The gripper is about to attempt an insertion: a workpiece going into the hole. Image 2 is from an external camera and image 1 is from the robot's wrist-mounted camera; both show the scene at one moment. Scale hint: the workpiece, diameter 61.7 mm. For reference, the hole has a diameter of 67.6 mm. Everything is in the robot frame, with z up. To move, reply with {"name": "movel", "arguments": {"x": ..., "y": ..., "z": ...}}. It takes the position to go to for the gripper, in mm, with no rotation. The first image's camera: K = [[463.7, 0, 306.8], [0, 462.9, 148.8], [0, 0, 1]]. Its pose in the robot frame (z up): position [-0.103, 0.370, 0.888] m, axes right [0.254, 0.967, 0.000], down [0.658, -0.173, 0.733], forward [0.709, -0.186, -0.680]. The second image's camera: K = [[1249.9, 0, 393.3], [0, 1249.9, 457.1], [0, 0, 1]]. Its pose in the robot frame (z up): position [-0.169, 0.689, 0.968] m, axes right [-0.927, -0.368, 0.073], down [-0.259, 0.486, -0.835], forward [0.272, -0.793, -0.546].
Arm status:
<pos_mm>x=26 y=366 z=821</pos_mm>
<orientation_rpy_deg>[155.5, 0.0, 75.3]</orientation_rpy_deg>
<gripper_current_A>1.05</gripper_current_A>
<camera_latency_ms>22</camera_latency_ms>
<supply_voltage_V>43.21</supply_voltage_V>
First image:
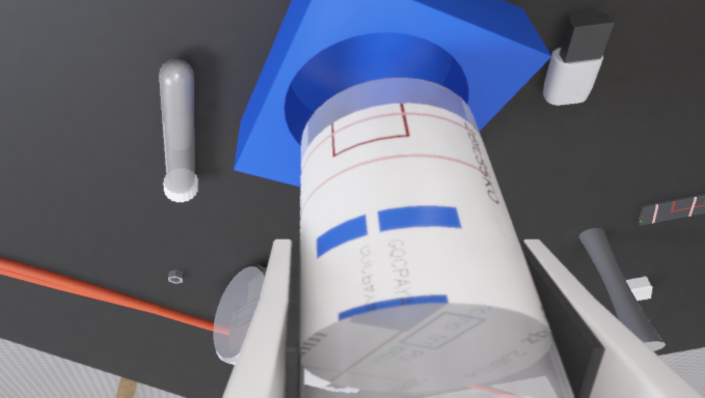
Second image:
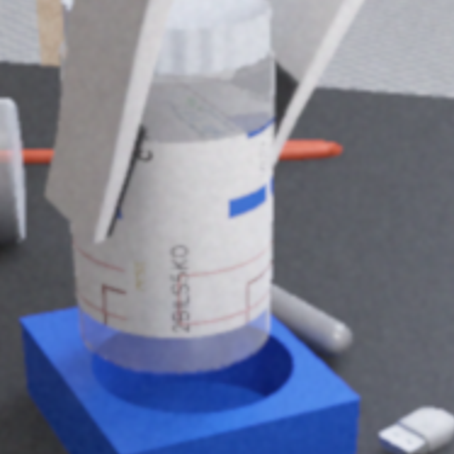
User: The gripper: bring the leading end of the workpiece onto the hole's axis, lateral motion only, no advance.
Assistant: {"name": "movel", "arguments": {"x": 20, "y": 364, "z": 821}}
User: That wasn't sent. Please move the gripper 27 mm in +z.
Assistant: {"name": "movel", "arguments": {"x": 26, "y": 366, "z": 848}}
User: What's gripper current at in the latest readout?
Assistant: 1.05 A
